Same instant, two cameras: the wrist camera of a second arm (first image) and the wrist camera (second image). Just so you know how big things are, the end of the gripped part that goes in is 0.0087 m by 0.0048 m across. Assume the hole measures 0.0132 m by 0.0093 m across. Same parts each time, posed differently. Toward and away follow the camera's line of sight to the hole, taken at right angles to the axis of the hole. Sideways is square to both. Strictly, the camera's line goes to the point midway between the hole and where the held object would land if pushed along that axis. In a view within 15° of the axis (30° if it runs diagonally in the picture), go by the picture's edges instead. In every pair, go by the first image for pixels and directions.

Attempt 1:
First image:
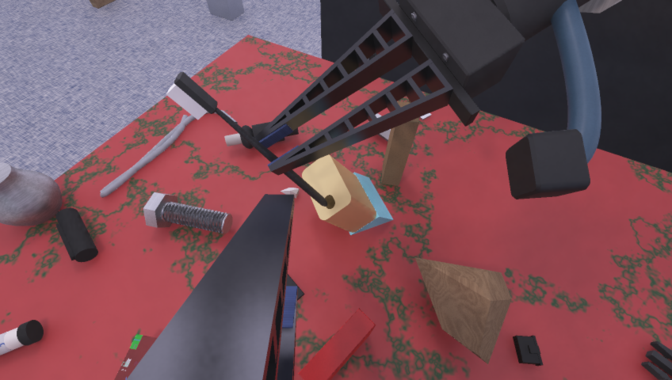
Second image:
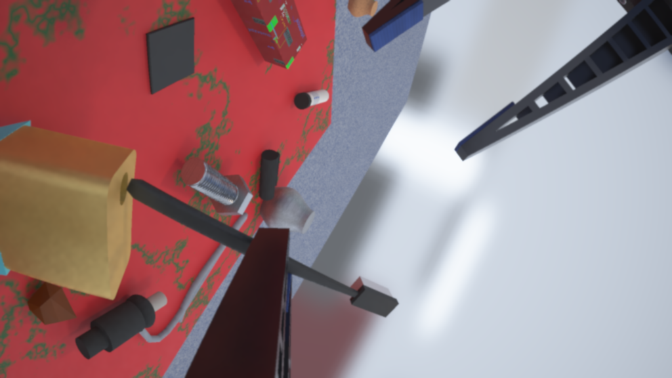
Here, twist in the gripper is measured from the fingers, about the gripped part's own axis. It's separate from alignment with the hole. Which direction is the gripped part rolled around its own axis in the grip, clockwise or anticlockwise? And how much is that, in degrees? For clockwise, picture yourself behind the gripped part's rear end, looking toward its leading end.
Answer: Clockwise, 1°

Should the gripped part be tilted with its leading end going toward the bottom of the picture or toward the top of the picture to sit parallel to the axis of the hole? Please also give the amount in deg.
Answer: Up, 10°

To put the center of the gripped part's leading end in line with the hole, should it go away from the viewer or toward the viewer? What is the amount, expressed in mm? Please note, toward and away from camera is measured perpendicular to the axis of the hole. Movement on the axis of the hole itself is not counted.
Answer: Toward, 1 mm

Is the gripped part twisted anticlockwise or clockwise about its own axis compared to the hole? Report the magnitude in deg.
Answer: Clockwise, 3°

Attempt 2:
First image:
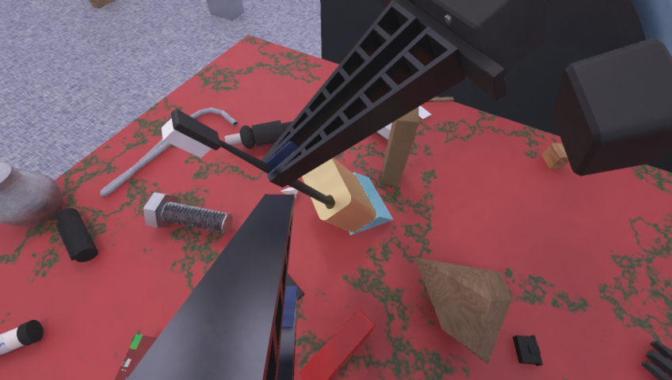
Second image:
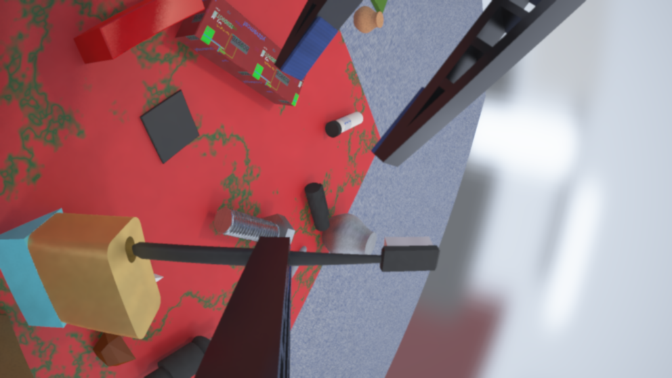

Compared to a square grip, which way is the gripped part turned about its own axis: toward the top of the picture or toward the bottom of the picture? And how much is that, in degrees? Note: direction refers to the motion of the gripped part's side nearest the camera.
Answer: Down, 4°

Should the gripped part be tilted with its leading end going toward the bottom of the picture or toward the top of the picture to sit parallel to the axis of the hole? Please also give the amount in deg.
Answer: 0°

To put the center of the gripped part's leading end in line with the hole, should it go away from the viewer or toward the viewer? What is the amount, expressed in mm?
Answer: 0 mm

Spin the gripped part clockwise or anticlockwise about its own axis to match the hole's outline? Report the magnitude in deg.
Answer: 0°
